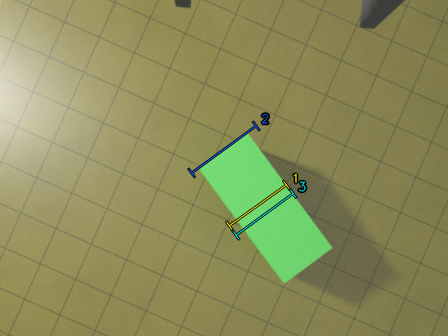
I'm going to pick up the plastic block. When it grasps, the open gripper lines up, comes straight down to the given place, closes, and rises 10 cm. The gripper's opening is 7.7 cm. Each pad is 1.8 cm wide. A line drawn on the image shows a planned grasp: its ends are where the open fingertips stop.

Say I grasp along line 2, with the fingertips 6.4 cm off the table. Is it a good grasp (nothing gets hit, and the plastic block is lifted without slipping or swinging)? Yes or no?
No
